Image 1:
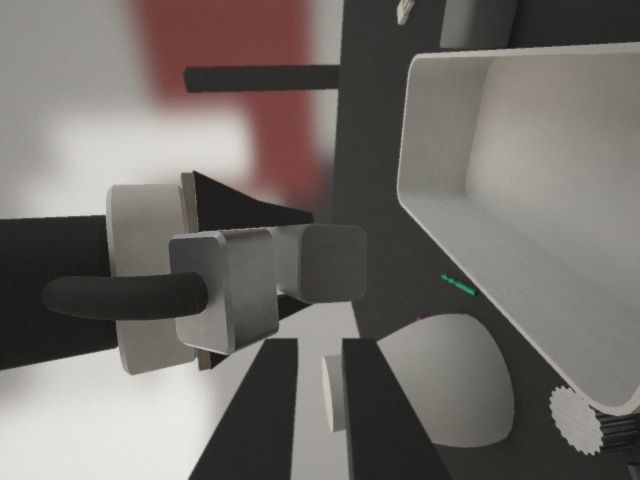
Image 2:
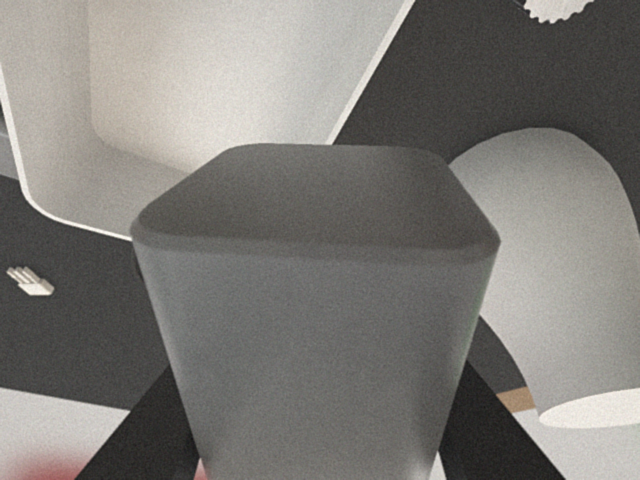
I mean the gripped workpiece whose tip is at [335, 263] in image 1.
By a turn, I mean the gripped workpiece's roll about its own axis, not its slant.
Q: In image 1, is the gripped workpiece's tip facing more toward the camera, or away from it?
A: Toward

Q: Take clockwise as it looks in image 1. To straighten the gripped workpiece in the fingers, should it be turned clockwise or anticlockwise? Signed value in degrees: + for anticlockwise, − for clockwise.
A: 6

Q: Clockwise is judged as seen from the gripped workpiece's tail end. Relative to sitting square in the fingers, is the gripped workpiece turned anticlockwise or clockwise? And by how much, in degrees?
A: 6° anticlockwise
